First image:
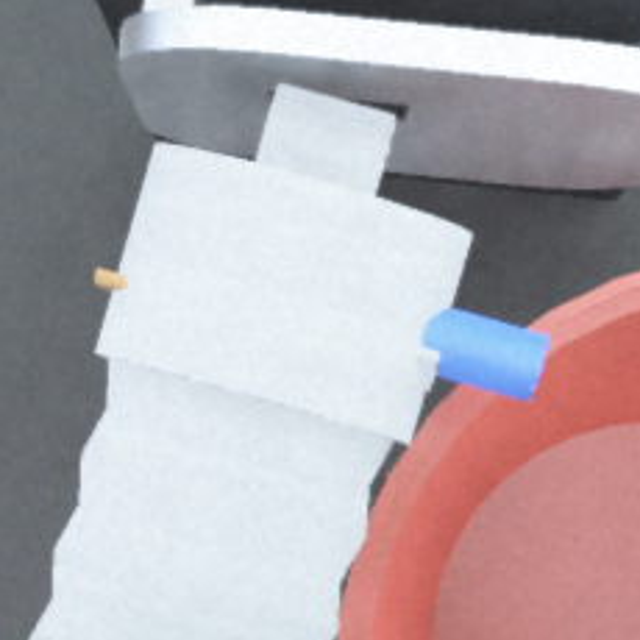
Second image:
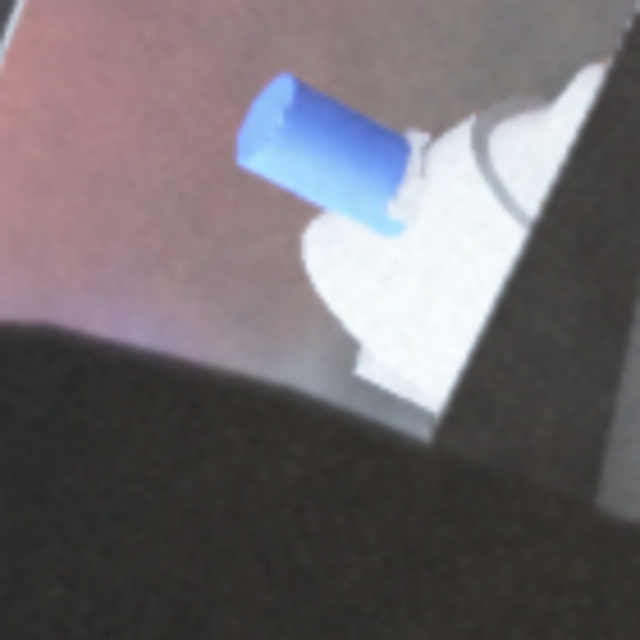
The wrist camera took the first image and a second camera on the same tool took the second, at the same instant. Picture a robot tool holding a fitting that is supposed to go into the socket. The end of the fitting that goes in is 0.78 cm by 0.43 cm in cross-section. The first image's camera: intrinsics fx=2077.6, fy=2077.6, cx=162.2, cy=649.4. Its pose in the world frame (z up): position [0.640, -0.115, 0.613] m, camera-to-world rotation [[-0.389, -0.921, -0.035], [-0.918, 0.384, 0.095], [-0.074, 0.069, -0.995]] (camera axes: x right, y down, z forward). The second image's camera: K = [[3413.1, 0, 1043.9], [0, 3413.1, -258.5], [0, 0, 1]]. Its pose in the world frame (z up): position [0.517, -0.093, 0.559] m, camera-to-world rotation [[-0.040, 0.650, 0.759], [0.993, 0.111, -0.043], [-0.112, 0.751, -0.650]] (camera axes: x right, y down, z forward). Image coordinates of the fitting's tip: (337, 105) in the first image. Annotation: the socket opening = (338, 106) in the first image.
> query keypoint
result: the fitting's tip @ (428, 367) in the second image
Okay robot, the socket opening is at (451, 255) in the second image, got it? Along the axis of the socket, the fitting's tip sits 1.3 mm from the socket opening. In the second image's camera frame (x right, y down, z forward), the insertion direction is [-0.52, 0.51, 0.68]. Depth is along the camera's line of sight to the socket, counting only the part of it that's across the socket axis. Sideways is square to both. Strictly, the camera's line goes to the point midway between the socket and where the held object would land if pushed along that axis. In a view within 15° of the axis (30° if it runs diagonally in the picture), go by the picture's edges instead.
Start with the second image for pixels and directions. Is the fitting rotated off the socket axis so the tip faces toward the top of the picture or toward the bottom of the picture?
Up

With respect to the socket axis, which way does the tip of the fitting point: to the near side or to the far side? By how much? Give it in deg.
4° to the near side

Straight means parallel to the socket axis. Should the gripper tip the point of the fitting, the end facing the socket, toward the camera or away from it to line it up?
Away from it

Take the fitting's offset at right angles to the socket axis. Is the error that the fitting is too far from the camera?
No

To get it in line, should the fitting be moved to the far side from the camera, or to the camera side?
To the far side from the camera, 6 mm.
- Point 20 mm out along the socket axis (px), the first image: (302, 403)
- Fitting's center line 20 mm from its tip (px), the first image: (249, 407)
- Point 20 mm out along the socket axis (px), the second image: (627, 78)
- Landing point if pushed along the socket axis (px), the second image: (418, 377)
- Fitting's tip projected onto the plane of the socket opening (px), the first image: (340, 85)
